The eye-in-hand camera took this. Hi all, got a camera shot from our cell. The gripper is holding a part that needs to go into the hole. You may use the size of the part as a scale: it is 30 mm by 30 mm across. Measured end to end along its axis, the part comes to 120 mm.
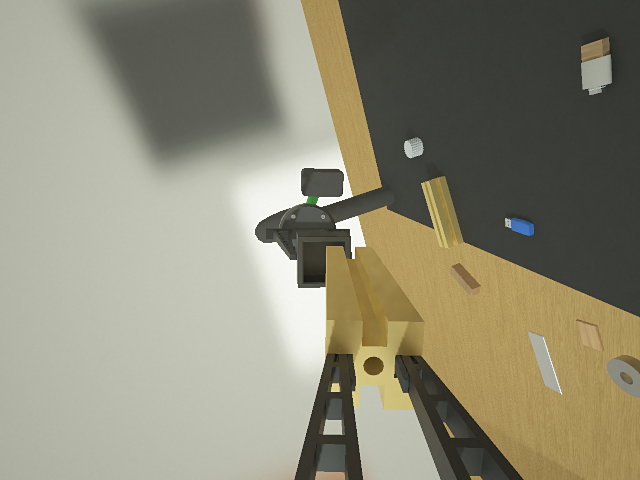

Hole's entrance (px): (324, 262)
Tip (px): (348, 268)
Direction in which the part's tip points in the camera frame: [0.02, -0.17, 0.98]
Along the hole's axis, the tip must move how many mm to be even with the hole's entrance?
Unclear at this size: roughly 4 to 30 mm. A closer look would help.
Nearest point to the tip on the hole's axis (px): (329, 270)
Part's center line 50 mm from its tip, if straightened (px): (367, 292)
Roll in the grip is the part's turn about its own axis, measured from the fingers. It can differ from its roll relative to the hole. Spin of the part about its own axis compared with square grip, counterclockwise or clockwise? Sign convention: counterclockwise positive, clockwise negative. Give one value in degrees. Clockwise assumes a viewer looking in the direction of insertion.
0
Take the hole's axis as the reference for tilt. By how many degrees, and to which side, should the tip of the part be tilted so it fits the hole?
8° to the left
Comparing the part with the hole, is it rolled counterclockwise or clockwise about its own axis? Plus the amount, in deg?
0 degrees
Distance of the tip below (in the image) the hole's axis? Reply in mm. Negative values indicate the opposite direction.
-1.1
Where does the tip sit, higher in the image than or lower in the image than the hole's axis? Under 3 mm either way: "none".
none
